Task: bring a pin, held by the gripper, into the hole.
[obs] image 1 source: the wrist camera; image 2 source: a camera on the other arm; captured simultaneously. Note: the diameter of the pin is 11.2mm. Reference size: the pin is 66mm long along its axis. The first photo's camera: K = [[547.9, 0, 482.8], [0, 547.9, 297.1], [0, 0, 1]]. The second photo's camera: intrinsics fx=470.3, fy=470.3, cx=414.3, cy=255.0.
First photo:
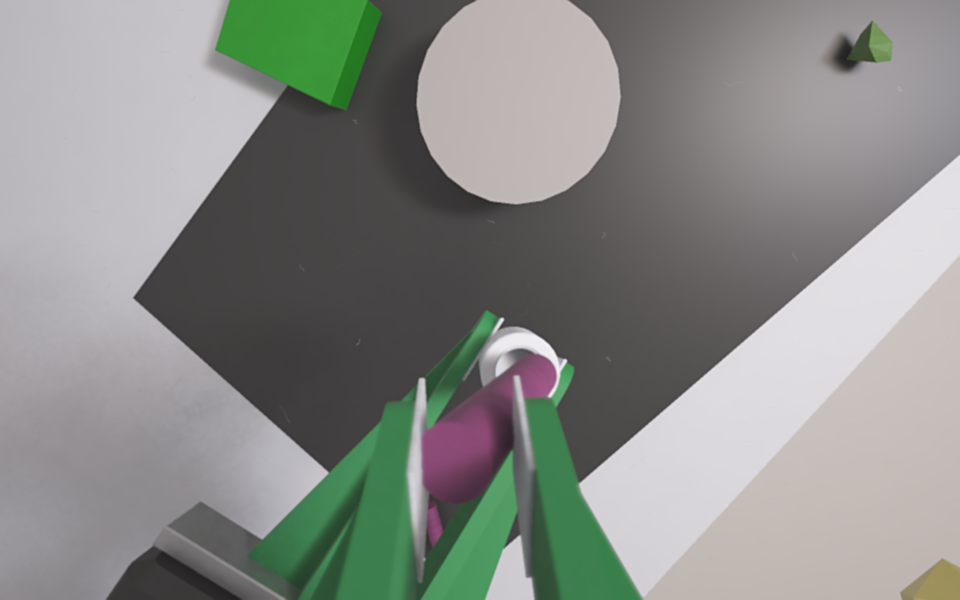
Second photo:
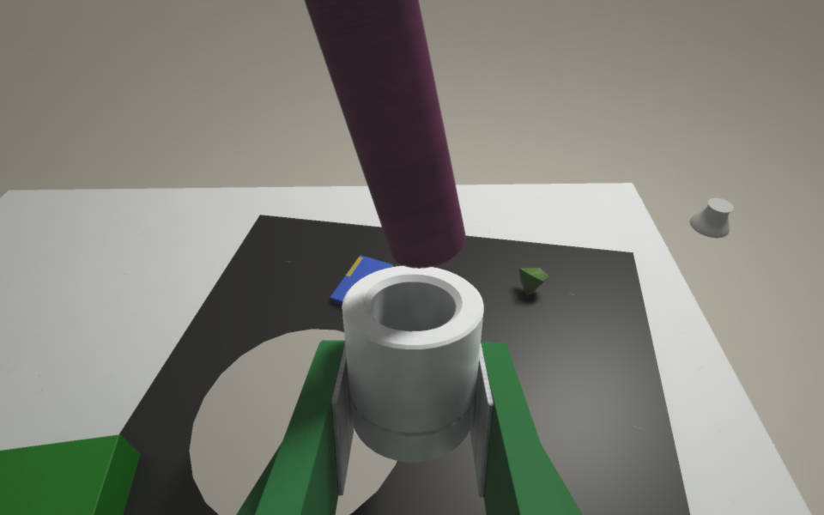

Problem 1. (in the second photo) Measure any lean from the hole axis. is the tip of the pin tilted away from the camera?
yes

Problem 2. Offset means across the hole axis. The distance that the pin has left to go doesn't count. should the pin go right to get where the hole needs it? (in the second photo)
no

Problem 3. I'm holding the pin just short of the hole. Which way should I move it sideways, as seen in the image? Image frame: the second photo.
Left.

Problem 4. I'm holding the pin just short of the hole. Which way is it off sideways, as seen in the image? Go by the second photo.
Right.

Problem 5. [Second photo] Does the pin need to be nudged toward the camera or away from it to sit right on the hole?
Toward it

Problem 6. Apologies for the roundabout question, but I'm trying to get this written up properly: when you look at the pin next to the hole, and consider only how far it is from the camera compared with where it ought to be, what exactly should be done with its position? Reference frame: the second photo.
Move it closer to the camera

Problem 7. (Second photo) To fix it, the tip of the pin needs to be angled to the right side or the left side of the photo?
It needs to be angled to the left side.
